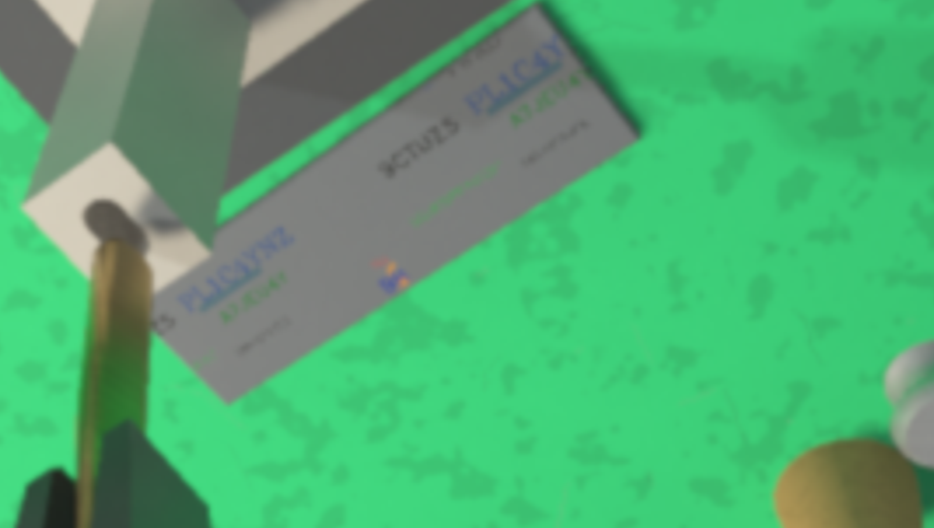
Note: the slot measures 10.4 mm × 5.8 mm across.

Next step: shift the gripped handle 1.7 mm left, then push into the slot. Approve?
Not yet. Swing the gripped handle's back end 4° left and 6° farther from the camera, pivoting on its leading end. Twist it 13° clockwise, as seen from its back end. Then make that move, and push it straight in.
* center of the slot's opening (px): [116, 231]
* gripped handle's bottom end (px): [124, 251]
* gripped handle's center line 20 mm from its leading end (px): [118, 327]
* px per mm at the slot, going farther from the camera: 6.7
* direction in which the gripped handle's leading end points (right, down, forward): [0.00, -0.55, 0.84]
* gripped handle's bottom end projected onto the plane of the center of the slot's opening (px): [128, 236]
